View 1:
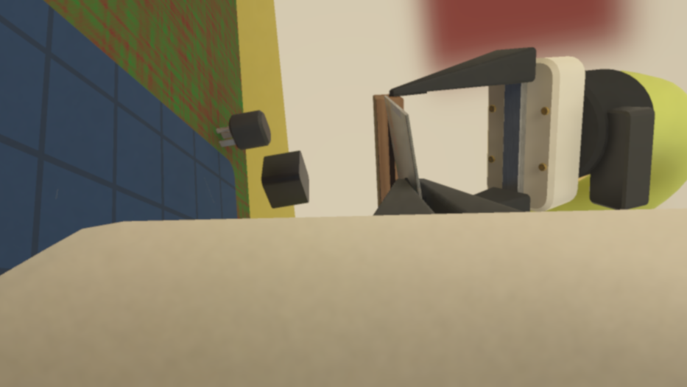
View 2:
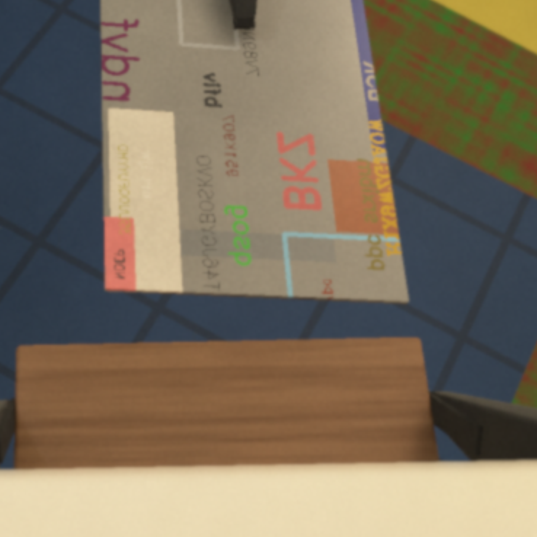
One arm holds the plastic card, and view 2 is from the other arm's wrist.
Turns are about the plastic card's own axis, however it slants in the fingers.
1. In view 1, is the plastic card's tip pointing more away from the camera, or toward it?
Away
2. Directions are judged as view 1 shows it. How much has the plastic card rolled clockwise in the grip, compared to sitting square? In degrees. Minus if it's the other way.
-9
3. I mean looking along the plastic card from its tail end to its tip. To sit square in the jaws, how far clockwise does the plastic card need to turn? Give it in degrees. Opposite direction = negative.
9
